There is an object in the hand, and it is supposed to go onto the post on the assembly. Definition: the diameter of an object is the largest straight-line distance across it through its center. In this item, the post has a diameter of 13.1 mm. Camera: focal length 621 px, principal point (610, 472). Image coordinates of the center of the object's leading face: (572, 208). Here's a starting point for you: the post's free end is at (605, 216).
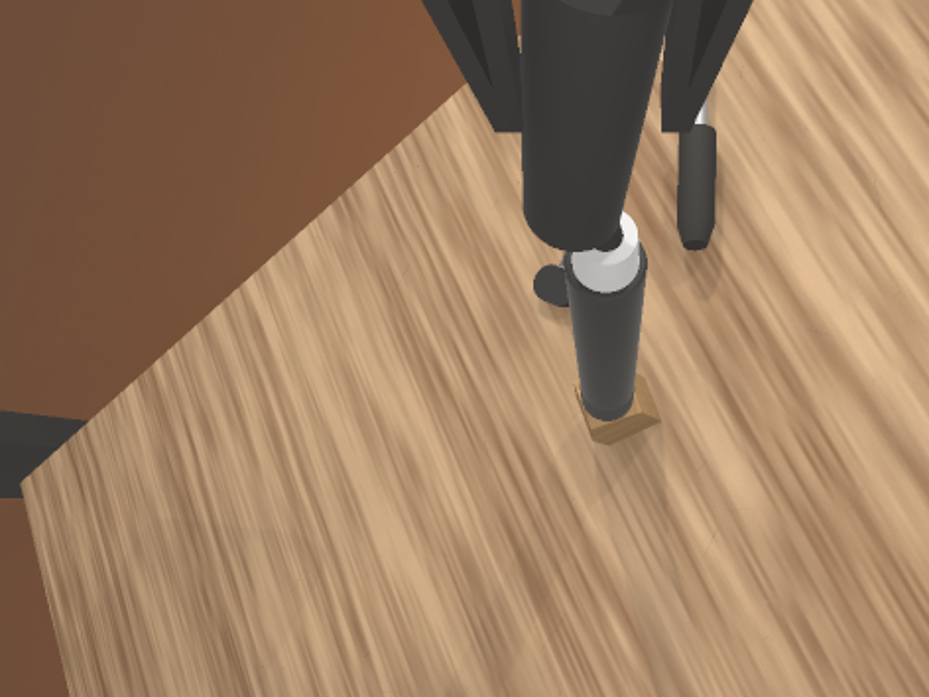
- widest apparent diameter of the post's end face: 23 px
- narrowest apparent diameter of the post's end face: 20 px
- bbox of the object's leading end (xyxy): [522, 165, 620, 252]
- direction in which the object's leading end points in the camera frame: [-0.13, 0.21, 0.97]
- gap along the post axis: 3.7 mm
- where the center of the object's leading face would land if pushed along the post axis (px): (573, 222)
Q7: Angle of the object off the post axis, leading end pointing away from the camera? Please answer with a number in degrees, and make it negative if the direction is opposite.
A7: 1
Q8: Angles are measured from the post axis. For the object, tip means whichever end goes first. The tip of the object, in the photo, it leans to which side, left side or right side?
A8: left
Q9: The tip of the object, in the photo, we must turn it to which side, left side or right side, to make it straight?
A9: right
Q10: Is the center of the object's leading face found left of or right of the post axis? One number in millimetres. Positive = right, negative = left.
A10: -5.5
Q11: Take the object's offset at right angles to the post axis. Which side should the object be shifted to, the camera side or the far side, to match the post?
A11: The far side, 0.9 mm.
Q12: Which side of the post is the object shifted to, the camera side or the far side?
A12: The camera side, 0.9 mm.
